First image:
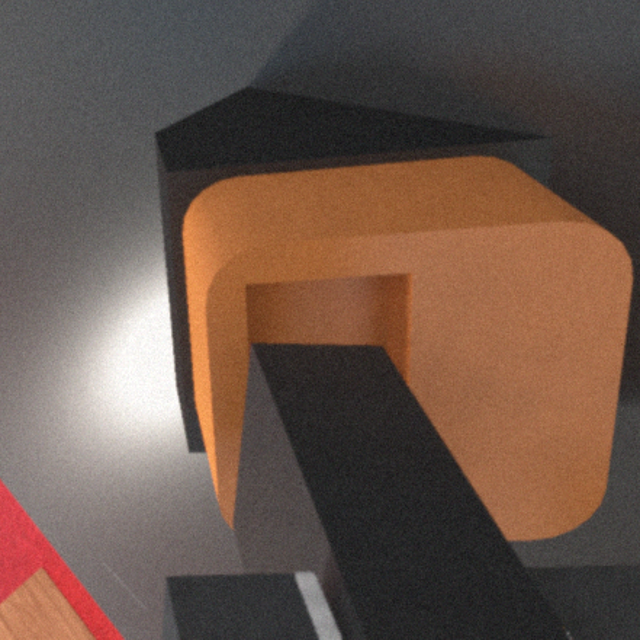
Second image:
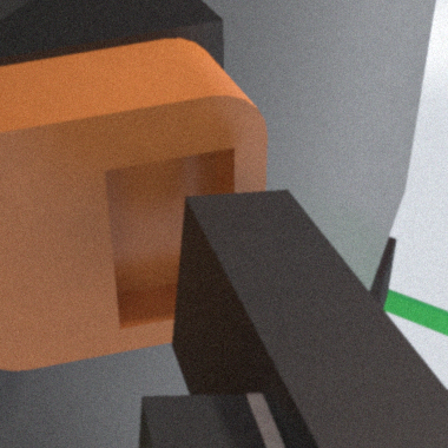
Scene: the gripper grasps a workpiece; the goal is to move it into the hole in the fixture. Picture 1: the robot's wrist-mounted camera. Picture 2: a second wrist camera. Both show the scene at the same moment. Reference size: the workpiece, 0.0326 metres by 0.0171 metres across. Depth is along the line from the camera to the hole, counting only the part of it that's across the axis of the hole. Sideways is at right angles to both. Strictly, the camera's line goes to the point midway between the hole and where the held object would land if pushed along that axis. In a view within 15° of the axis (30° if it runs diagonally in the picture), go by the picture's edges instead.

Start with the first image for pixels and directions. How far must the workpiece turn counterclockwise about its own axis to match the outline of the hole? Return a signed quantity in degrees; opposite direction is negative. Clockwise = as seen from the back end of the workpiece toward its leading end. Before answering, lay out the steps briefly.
Across its leading end, its midline runs from [246, 433] to [356, 436]
Matched to the hole, that would run from [246, 437] to [356, 431]
So it's rolled about 7° clockwise
=> 7

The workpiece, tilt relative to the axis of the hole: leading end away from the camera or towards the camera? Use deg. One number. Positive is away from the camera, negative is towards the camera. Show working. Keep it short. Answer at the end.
If it were straight, the workpiece would be seen about 45° from end-on
It's seen about 47° from end-on
Its back end leans 47 - 45 = 2° away from the camera, so its leading end points towards the camera
=> -2

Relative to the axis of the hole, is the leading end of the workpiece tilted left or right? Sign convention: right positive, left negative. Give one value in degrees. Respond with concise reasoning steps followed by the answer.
Leading end at [301, 434]
20 mm back along its center line: [356, 569]
If it were straight, that would be at [353, 566]
The difference has a component of 1.6 px right
At about 8.85 px/mm, that's 1.6 / 8.85 = 0.2 mm
Its back end leans asin(0.2 / 20) = 1° that way, so its leading end points left
=> -1
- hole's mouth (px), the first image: [328, 390]
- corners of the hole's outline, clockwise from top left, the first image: [244, 284], [412, 272], [406, 488], [255, 493]
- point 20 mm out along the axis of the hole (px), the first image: [383, 503]
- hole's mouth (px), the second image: [173, 244]
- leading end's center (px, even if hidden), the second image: [224, 267]
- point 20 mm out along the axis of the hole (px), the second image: [219, 341]
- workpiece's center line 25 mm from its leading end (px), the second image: [302, 411]
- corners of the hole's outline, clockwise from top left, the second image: [104, 170], [234, 147], [234, 307], [119, 329]
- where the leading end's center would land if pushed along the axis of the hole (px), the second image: [206, 234]
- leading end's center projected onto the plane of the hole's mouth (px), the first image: [285, 396]

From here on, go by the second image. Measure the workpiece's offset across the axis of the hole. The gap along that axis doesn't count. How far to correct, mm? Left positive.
6.2 mm

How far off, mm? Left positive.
-6.2 mm

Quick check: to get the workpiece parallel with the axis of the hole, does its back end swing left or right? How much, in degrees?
0°

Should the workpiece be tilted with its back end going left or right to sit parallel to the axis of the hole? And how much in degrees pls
0°
